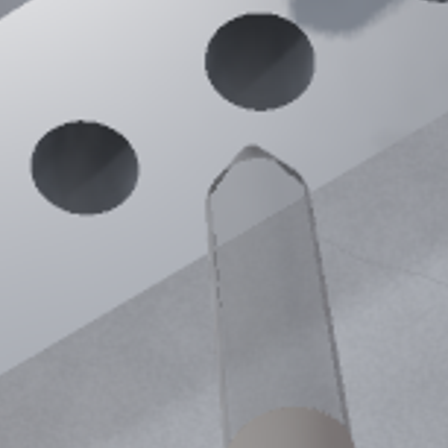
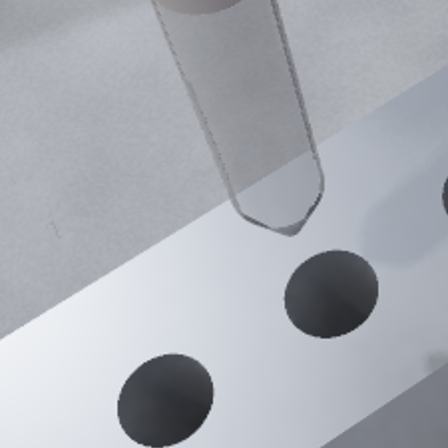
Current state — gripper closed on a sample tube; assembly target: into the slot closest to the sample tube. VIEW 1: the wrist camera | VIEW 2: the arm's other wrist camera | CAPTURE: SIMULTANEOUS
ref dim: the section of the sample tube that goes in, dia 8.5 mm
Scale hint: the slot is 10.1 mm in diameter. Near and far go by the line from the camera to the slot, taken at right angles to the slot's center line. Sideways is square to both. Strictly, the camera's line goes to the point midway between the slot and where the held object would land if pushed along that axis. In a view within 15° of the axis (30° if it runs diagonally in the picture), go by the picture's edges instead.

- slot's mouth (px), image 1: [260, 62]
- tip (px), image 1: [251, 155]
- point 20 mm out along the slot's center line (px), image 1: [249, 185]
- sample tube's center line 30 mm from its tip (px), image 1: [280, 382]
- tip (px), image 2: [290, 226]
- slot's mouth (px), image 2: [331, 293]
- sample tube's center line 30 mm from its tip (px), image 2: [227, 36]
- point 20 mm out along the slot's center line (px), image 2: [277, 205]
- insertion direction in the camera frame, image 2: [0.09, 0.45, 0.89]
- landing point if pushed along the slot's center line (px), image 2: [331, 293]
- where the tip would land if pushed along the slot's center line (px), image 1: [259, 61]
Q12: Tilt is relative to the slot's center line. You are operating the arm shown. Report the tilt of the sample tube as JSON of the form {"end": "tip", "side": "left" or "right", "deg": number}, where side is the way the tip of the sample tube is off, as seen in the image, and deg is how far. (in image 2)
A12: {"end": "tip", "side": "left", "deg": 6}
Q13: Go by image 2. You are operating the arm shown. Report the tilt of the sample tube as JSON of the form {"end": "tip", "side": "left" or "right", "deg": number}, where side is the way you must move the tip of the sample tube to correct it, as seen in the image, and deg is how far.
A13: {"end": "tip", "side": "right", "deg": 6}
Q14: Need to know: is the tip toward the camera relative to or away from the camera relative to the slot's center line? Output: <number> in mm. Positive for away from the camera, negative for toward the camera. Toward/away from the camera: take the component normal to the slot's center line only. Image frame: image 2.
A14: 0
